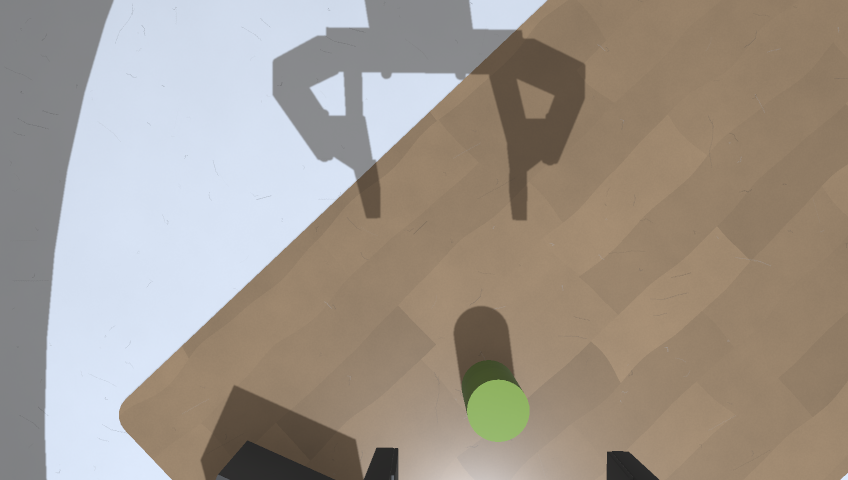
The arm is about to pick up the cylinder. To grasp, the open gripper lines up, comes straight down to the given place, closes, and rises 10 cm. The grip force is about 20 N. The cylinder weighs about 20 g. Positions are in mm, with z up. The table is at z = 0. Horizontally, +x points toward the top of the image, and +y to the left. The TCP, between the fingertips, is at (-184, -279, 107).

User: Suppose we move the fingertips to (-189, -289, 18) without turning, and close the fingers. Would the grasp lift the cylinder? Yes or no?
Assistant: Yes

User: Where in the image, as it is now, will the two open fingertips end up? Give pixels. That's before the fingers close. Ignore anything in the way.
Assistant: (429, 394) and (561, 396)

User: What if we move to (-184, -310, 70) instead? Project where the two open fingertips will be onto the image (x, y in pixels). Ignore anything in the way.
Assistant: (486, 425) and (654, 428)
